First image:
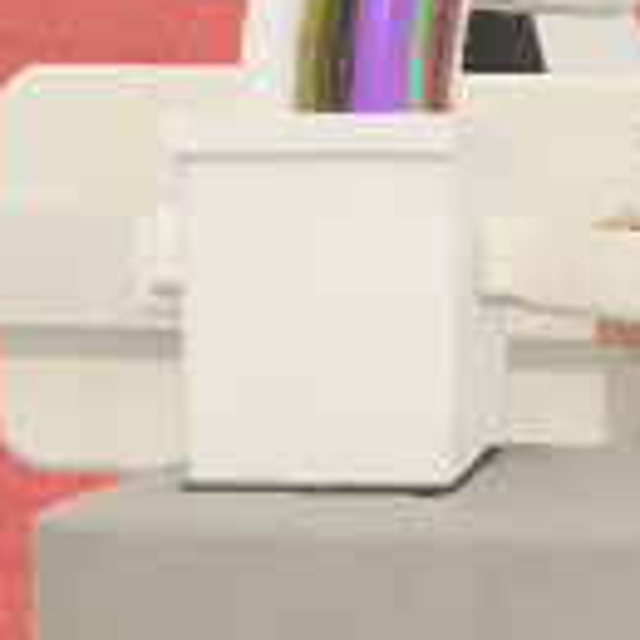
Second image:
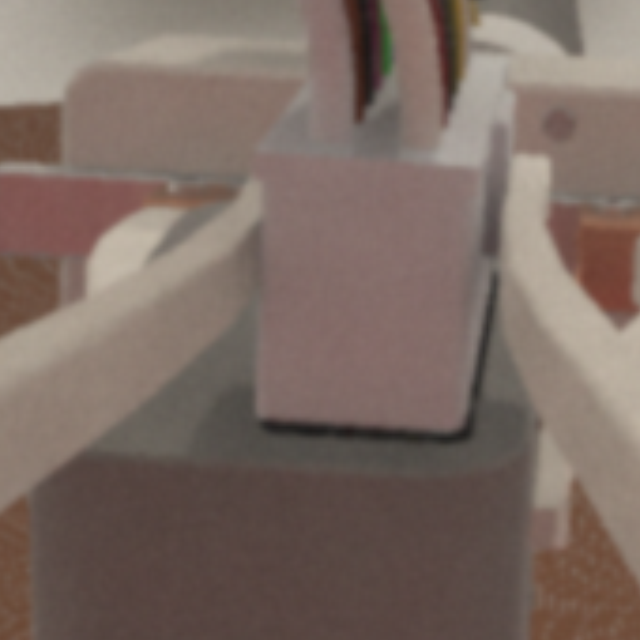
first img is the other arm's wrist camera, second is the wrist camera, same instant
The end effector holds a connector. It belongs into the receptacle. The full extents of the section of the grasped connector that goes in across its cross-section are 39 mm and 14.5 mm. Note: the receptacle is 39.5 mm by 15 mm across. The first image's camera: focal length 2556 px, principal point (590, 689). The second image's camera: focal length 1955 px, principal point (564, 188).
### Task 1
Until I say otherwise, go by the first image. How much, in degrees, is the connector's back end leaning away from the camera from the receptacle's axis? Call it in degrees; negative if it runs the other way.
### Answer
-1
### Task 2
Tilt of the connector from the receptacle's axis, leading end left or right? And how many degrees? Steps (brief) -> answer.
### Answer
Leading end at (364, 453)
10 mm back along its center line: (362, 285)
If it were straight, that would be at (365, 285)
The difference has a component of 3.4 px left
At about 16.89 px/mm, that's 3.4 / 16.89 = 0.2 mm
Its back end leans asin(0.2 / 10) = 1° that way, so its leading end points right
Final answer: 1 degree right
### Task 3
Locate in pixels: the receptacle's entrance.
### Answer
(355, 466)
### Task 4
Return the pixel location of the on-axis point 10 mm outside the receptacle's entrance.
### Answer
(356, 297)
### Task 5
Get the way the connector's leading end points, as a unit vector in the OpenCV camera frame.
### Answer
[0.00, 0.98, 0.18]
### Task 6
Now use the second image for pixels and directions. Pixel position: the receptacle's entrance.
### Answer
(393, 341)
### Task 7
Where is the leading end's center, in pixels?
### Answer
(387, 337)
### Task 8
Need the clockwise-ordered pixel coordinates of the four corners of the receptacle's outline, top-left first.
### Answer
(332, 260), (500, 269), (471, 445), (256, 433)
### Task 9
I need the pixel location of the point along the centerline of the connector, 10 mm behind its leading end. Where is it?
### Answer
(393, 214)
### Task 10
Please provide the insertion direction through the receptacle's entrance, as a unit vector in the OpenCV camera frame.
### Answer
[-0.05, 0.96, 0.27]
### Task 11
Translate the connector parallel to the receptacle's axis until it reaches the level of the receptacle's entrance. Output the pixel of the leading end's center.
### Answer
(386, 346)
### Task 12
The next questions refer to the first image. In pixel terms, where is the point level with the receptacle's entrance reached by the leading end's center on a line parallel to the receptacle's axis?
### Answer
(364, 465)
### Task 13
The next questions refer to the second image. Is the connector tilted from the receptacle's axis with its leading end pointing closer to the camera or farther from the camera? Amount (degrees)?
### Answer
1 degree closer
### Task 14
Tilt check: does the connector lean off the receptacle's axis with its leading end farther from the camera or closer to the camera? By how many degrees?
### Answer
1 degree closer
